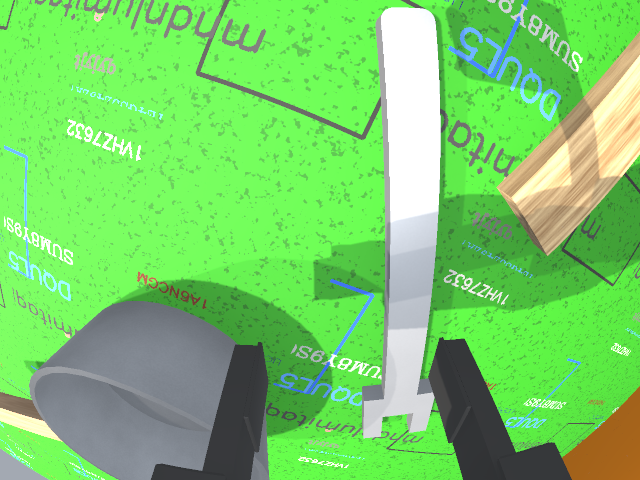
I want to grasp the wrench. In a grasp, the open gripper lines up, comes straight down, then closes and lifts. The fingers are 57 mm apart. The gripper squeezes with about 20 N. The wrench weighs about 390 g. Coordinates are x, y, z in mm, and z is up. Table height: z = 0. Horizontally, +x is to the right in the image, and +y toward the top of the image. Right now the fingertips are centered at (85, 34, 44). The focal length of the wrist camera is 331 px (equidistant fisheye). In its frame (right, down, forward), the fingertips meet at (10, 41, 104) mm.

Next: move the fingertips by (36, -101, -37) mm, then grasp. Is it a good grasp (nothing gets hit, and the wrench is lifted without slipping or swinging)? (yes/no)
no

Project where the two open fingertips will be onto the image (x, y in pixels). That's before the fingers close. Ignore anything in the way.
(349, 427) and (437, 419)

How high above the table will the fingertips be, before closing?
7 mm
